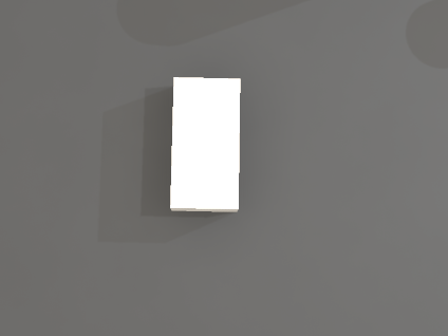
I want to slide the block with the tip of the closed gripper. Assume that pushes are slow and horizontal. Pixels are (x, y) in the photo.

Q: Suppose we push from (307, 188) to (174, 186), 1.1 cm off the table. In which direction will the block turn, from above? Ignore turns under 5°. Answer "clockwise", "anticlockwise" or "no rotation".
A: clockwise
